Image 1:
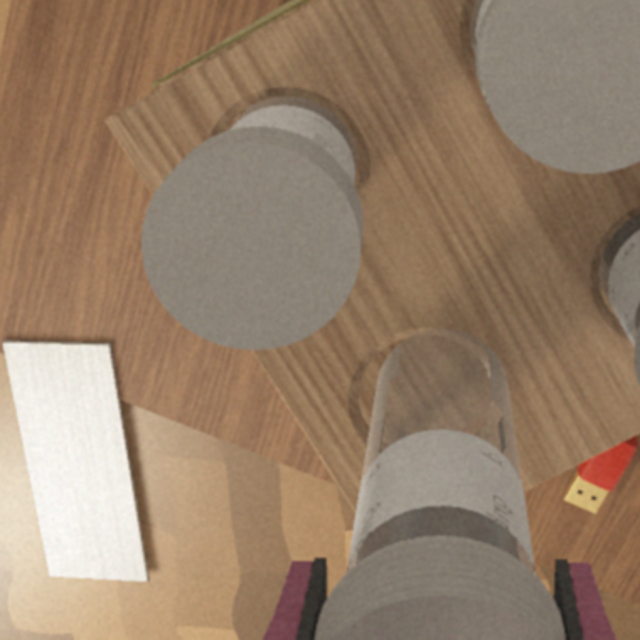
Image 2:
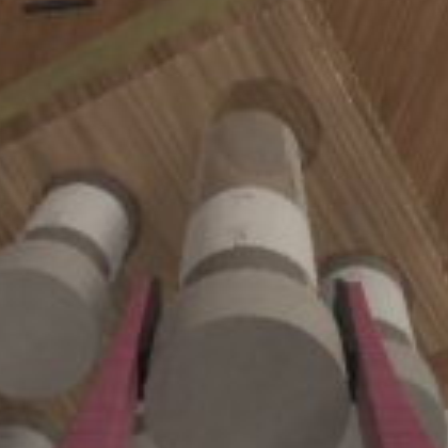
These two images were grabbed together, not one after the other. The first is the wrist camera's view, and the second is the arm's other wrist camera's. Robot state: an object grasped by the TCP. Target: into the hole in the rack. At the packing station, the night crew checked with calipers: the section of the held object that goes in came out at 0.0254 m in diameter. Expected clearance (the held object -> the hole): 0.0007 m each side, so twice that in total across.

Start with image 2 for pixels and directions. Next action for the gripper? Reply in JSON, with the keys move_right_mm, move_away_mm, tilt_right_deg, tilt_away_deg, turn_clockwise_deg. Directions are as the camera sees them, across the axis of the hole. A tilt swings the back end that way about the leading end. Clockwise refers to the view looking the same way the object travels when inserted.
{"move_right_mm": 2.7, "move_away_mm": -4.5, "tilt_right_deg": -3, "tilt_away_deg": -1, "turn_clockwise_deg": 0}
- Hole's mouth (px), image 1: (425, 400)
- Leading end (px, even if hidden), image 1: (442, 388)
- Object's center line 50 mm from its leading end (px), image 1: (441, 526)
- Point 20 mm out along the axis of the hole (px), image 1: (428, 449)
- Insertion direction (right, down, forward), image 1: [-0.05, -0.24, 0.97]
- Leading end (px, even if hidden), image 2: (249, 154)
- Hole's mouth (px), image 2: (262, 134)
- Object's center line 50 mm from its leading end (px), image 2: (248, 260)
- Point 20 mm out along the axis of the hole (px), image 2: (259, 165)
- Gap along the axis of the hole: 3.7 mm
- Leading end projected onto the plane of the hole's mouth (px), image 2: (249, 149)
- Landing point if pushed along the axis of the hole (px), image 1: (441, 380)
